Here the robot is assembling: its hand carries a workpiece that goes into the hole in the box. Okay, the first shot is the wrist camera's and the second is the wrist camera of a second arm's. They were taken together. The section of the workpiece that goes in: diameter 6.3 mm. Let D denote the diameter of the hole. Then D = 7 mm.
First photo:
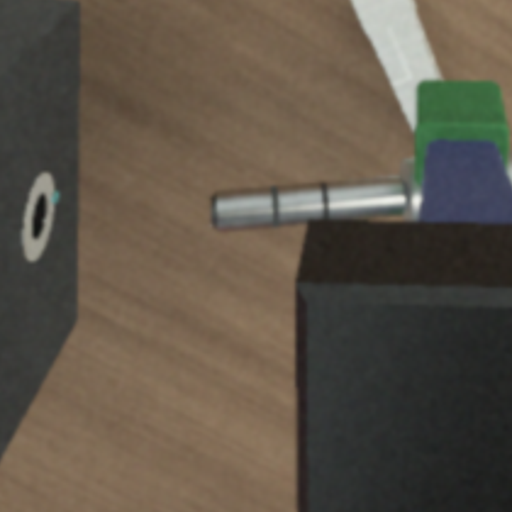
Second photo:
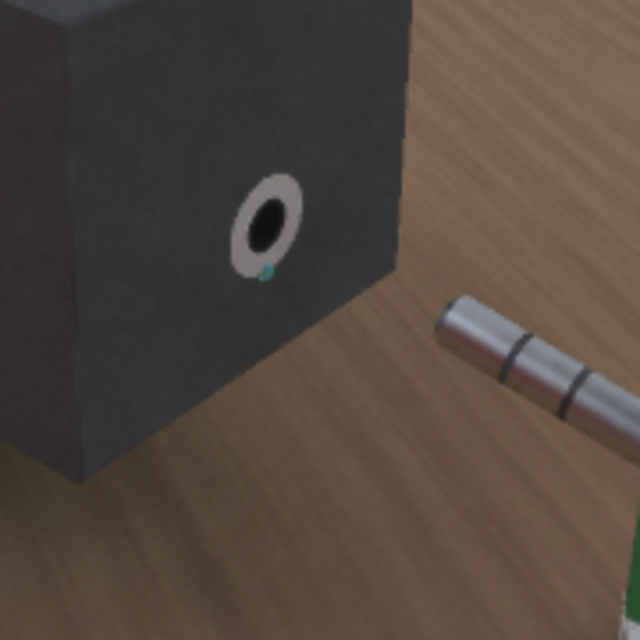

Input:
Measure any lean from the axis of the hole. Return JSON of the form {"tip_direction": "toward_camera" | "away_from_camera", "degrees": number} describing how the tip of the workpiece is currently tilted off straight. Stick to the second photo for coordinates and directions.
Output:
{"tip_direction": "toward_camera", "degrees": 11.4}
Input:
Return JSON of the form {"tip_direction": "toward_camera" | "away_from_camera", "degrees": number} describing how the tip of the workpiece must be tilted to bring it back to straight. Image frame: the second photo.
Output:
{"tip_direction": "away_from_camera", "degrees": 11.4}
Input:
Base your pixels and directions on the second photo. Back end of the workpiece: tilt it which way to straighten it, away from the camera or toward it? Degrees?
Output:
Toward the camera, 11.4°
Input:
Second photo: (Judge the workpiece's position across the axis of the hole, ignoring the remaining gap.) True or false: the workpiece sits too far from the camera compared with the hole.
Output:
True
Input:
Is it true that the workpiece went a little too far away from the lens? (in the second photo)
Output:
Yes
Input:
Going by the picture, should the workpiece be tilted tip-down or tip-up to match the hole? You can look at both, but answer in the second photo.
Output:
tip-down
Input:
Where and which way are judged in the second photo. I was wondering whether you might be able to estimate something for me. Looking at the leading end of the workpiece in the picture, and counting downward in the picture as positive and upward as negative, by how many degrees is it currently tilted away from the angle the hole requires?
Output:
-6.7°
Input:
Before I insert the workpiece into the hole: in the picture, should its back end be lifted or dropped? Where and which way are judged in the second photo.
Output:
Lifted
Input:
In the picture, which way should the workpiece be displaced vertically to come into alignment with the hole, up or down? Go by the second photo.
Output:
Up
